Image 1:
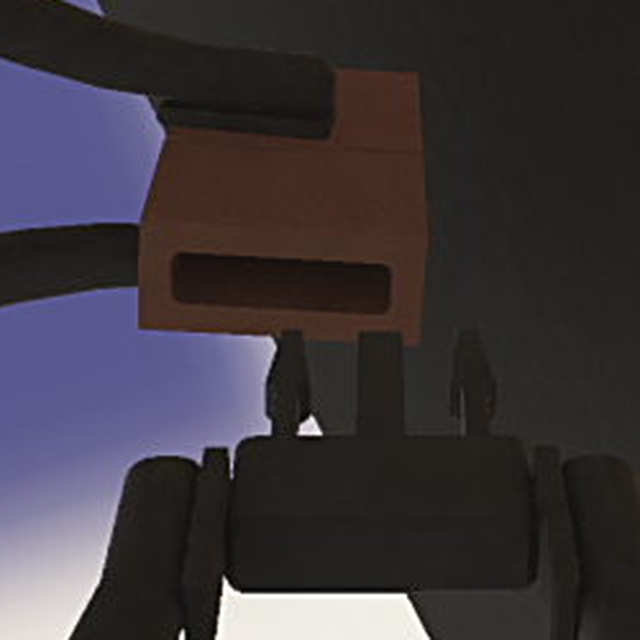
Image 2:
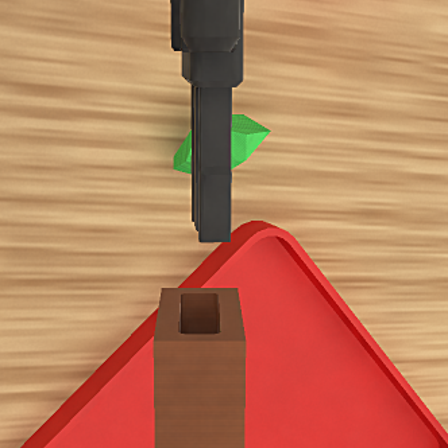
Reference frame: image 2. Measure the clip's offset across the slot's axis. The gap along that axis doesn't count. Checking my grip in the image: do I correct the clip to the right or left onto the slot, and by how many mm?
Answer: Left, 2 mm
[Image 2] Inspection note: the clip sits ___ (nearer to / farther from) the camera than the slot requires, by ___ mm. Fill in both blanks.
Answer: Farther from, 11 mm
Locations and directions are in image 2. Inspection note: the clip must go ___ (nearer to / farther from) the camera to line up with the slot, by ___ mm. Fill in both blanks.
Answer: Nearer to, 11 mm
